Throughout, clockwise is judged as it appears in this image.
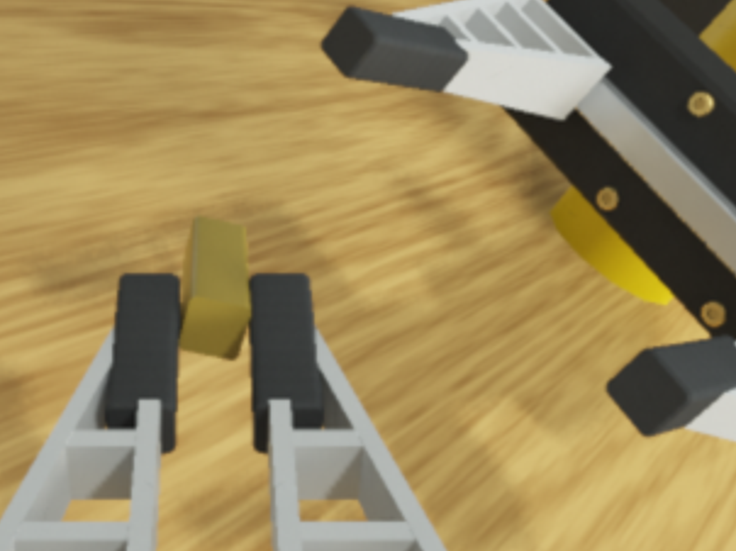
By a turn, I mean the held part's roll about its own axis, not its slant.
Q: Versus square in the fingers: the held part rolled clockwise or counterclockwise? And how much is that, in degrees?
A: 13 deg clockwise
